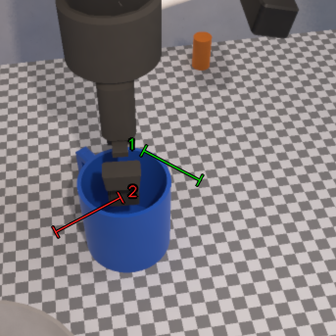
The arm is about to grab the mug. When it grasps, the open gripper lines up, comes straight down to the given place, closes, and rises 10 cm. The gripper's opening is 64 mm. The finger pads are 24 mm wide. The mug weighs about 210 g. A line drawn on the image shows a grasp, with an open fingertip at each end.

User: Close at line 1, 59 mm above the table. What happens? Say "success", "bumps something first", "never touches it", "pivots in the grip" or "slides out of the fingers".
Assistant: never touches it
